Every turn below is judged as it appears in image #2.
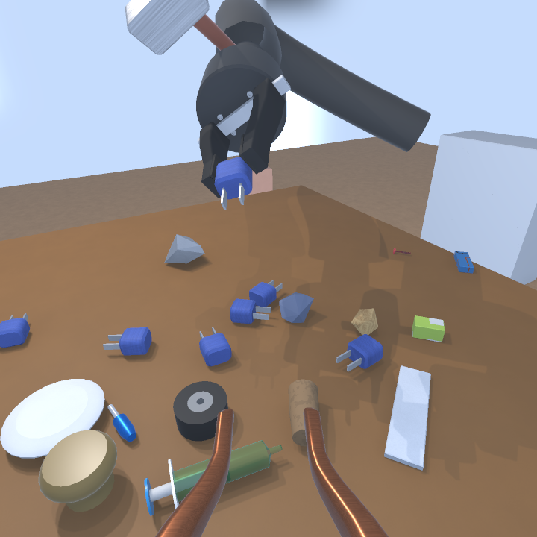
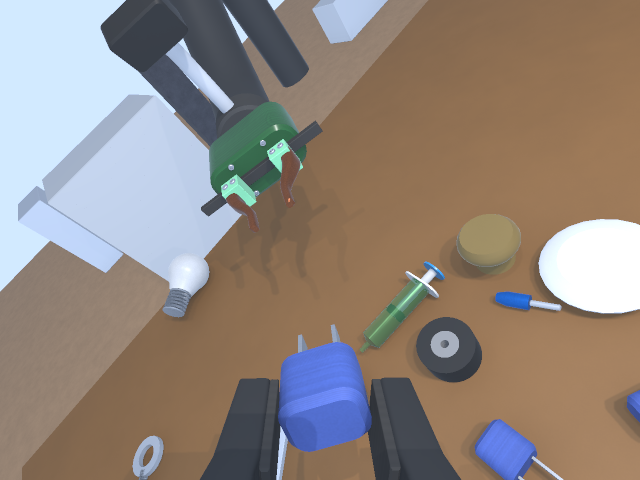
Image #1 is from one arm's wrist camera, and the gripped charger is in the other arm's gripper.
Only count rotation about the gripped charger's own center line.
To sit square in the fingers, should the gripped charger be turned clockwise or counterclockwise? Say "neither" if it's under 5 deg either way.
clockwise
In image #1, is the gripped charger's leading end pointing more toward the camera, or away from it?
toward
